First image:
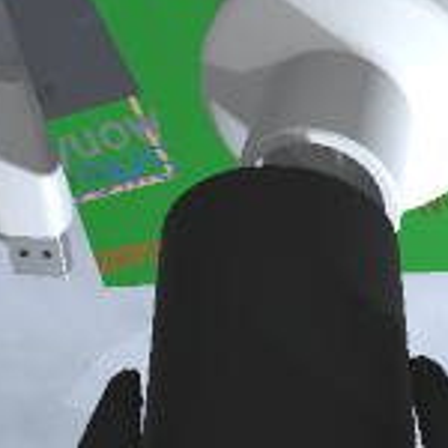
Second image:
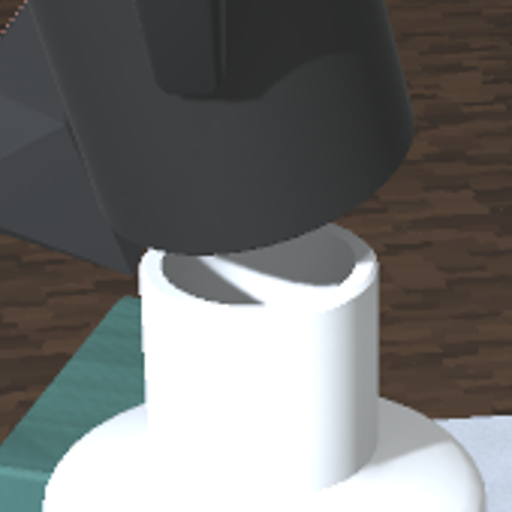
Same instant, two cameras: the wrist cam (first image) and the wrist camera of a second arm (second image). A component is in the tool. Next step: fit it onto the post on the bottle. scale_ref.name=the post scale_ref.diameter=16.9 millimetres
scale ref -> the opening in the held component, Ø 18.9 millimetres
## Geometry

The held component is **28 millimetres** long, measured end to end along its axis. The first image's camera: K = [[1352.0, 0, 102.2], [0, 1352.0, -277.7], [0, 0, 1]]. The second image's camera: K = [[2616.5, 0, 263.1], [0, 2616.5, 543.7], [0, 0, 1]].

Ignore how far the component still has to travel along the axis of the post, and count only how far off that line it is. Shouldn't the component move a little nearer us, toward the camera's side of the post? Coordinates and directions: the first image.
Yes

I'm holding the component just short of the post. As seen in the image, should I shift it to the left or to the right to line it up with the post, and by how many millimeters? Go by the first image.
To the right, 2 mm

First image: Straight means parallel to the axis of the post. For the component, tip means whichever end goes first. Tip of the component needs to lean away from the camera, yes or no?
Yes

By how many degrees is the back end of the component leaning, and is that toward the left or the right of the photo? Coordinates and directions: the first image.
12°, toward the right.
